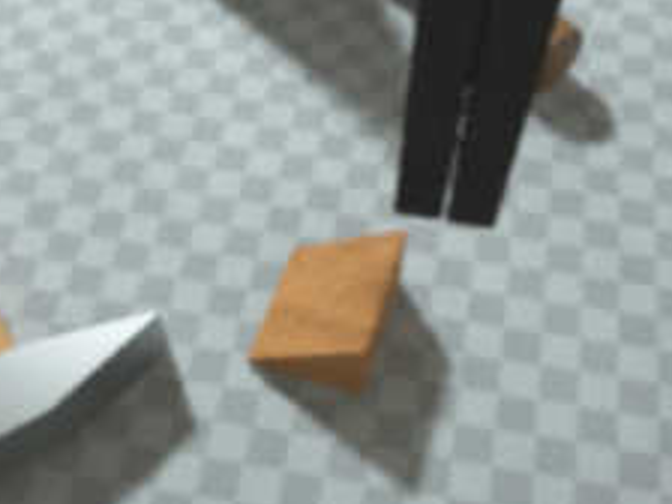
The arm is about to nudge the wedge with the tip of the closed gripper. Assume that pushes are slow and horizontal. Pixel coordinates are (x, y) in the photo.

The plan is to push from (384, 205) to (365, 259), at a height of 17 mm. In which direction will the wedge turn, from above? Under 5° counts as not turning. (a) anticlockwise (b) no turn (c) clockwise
b
